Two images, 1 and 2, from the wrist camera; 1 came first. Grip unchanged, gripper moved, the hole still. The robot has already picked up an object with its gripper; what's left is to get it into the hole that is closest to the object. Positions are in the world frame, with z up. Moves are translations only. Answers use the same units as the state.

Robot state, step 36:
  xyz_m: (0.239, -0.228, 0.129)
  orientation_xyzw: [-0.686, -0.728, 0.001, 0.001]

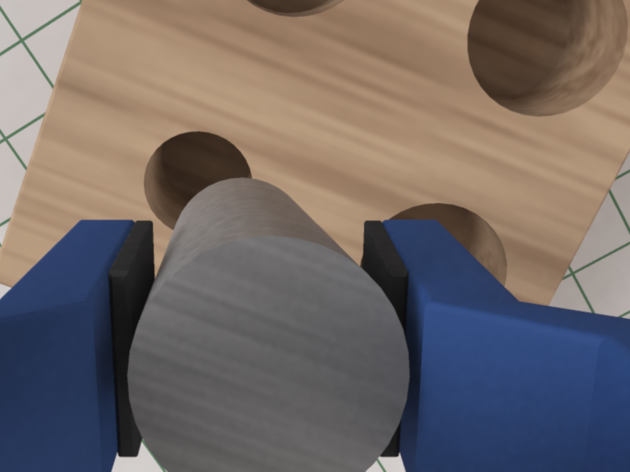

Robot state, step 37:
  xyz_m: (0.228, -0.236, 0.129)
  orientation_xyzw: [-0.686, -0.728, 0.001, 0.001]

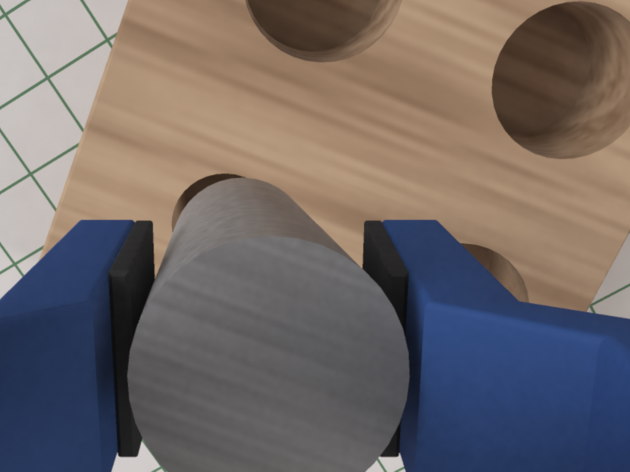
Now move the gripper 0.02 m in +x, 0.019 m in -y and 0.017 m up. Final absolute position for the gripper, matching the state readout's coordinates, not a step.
(0.248, -0.255, 0.146)

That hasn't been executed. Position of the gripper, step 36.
(0.239, -0.228, 0.129)

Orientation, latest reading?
[-0.686, -0.728, 0.001, 0.001]
